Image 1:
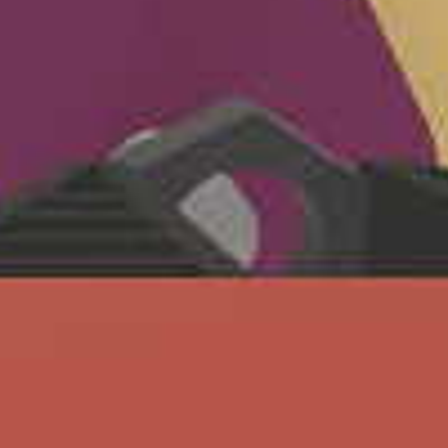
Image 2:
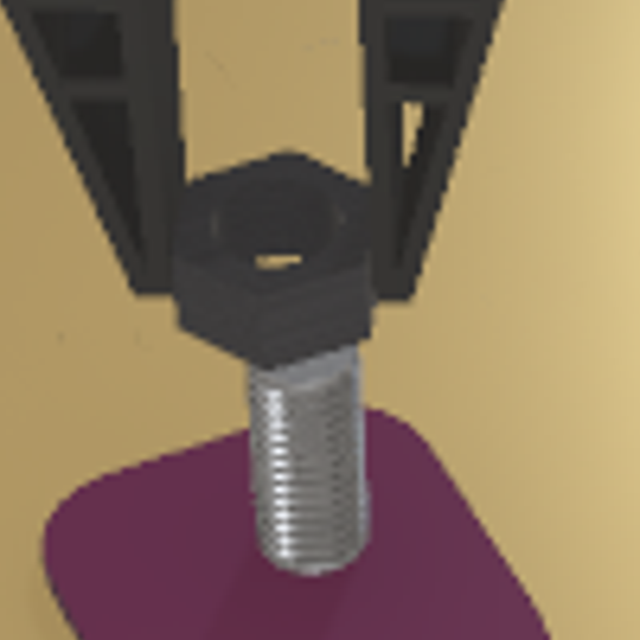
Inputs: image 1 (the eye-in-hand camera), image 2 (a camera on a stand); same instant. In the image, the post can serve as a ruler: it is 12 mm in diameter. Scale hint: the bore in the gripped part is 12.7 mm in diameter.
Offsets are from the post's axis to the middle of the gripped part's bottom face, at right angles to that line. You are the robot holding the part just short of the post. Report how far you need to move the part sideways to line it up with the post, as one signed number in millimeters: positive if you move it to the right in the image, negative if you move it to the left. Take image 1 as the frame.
-1.4 mm

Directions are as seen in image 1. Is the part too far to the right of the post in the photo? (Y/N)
Y

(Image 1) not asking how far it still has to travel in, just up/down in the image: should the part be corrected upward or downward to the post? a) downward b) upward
a

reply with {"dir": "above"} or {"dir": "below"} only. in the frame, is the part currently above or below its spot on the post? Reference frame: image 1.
{"dir": "above"}
